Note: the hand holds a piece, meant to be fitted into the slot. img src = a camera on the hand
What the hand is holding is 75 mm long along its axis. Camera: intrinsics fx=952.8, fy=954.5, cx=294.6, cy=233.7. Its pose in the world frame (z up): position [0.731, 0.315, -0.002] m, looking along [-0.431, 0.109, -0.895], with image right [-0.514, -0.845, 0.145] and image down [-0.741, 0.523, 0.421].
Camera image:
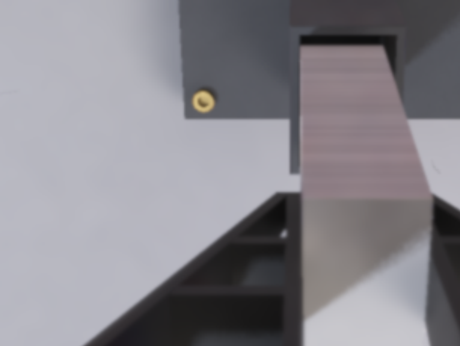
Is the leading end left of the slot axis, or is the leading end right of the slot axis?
Left
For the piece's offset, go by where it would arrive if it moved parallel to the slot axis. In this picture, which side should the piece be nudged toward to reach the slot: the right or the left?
It should be nudged toward the right.
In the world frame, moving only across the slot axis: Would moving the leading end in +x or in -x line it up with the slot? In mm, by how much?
-x, 0.8 mm
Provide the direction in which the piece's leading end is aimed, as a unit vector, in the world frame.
[-0.08, -0.13, -0.99]
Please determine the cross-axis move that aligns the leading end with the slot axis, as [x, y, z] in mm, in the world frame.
[-0.8, -1.1, 0.2]
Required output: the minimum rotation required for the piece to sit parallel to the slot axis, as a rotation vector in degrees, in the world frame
[0, 0, 0]
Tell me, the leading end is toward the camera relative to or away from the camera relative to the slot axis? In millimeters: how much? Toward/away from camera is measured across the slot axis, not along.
Toward, 0.3 mm
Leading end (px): [340, 106]
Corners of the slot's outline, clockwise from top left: [299, 34], [397, 34], [391, 167], [298, 167]
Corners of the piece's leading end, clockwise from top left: [300, 46], [382, 46], [378, 164], [300, 164]
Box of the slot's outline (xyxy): [298, 34, 397, 167]
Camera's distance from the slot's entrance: 19.4 cm
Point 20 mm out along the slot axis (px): [351, 136]
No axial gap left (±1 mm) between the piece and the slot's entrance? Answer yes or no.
No
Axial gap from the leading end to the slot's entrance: 2.8 mm
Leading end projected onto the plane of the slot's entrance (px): [339, 102]
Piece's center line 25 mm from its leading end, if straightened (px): [346, 150]
